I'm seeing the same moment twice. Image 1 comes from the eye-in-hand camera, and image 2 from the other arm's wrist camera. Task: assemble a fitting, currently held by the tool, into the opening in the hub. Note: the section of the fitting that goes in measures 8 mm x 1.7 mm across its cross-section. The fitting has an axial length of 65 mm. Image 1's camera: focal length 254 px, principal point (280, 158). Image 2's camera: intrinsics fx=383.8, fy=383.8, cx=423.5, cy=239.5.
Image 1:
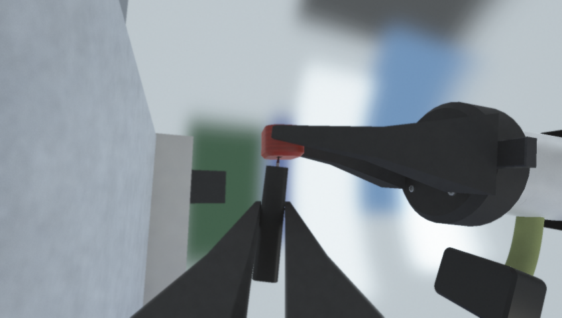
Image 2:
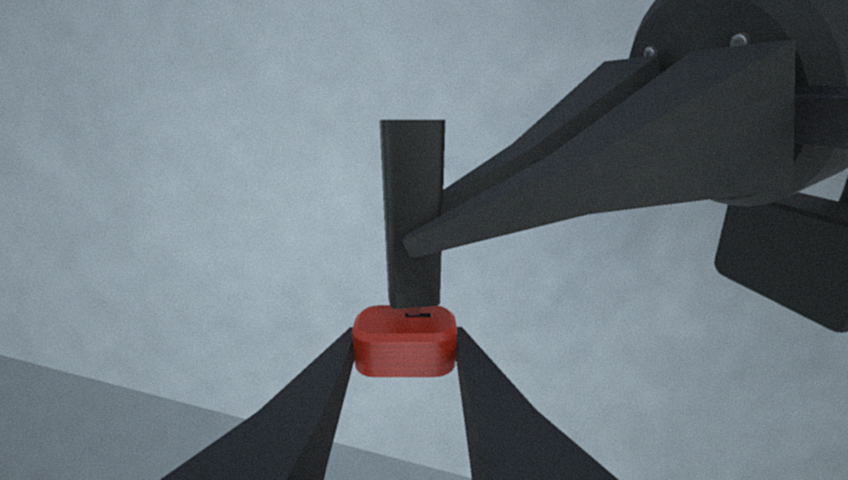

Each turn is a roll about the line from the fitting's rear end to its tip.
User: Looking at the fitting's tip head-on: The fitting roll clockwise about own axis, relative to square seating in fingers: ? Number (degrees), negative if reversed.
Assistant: 0
